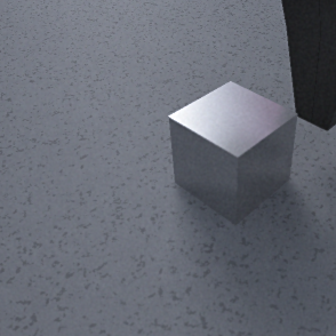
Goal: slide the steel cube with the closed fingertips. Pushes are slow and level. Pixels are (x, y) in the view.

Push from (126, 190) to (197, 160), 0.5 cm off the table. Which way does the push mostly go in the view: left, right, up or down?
right

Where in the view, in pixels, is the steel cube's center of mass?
(233, 149)

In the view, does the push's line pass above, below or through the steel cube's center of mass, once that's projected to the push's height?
Above it

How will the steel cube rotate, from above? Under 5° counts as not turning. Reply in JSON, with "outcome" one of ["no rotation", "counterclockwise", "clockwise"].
{"outcome": "clockwise"}
